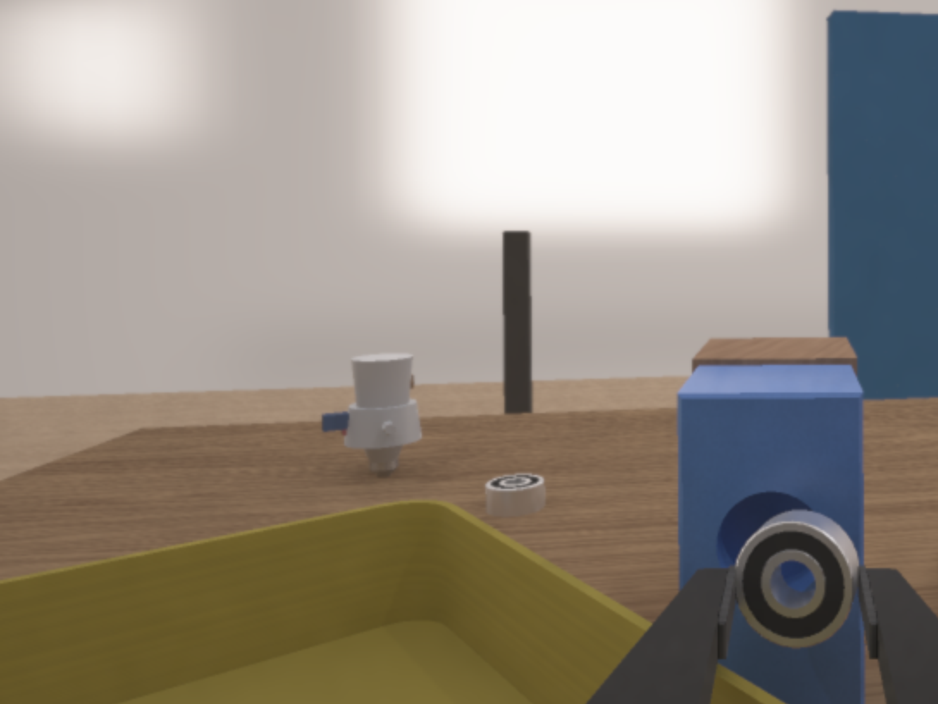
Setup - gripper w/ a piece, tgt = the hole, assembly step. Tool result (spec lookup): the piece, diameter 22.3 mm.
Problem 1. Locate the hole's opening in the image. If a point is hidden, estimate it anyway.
(771, 546)

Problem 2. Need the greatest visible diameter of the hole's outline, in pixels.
110

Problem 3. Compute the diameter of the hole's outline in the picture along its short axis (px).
108

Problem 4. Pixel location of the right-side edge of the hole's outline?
(826, 548)

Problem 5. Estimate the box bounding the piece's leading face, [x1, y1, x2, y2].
[746, 510, 859, 628]

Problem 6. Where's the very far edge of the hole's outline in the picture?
(769, 600)

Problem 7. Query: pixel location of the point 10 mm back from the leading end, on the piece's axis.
(793, 583)

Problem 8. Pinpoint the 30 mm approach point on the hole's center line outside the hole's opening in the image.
(766, 610)

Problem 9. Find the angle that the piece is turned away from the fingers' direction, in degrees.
11.9

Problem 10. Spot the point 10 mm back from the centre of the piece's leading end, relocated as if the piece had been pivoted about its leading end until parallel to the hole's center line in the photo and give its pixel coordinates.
(802, 590)

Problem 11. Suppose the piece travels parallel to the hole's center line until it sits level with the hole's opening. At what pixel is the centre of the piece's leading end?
(801, 552)

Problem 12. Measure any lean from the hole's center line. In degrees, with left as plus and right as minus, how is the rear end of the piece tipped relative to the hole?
+10.1°

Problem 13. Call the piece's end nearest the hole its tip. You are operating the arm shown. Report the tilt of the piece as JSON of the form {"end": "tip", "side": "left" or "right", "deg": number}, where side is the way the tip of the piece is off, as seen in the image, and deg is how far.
{"end": "tip", "side": "right", "deg": 10.1}

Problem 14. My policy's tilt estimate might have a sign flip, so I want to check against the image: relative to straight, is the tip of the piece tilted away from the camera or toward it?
The tip is tilted away from the camera.

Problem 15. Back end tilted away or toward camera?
toward

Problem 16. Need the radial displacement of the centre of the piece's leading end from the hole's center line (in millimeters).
6.4
